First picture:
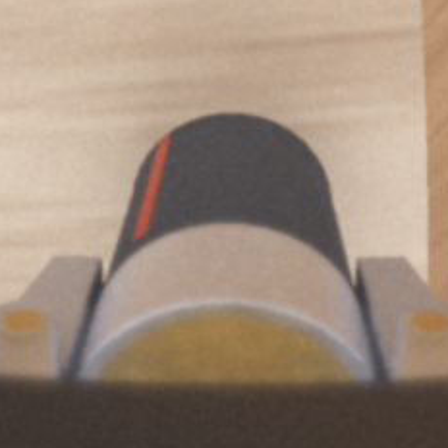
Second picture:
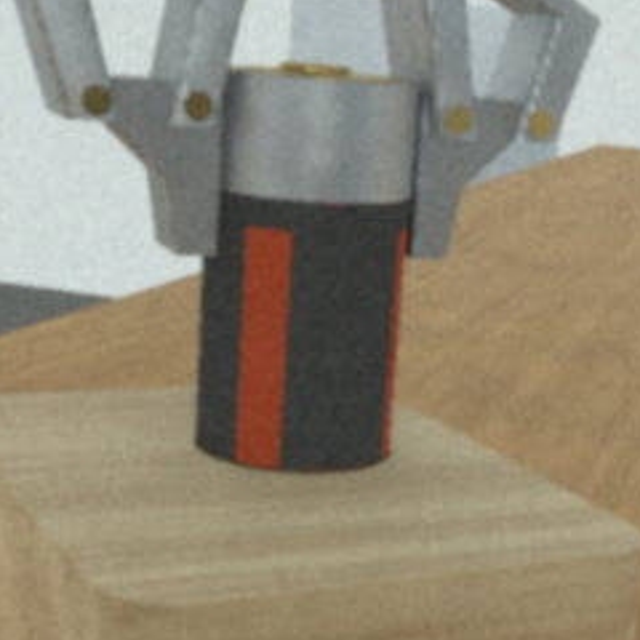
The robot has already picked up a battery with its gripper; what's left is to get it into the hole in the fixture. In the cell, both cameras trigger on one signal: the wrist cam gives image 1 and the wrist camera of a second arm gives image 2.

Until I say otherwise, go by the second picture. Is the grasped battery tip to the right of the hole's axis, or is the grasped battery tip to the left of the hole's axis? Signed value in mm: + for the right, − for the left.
-0.1
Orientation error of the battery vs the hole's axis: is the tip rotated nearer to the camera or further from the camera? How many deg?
0°
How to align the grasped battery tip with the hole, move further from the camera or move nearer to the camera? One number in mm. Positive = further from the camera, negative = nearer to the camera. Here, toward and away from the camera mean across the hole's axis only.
-0.2
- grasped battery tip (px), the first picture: [231, 207]
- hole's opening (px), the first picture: [231, 208]
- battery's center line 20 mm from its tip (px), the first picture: [230, 261]
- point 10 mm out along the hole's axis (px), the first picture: [231, 233]
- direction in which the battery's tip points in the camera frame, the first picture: [0.00, -0.19, 0.98]
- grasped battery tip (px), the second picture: [292, 443]
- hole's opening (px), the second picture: [293, 444]
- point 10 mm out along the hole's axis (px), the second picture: [296, 387]
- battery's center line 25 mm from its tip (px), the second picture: [301, 298]
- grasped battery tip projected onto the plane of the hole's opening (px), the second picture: [292, 444]
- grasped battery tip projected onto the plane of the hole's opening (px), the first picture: [231, 207]
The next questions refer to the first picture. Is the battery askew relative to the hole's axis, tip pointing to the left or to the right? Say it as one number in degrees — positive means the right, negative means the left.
0
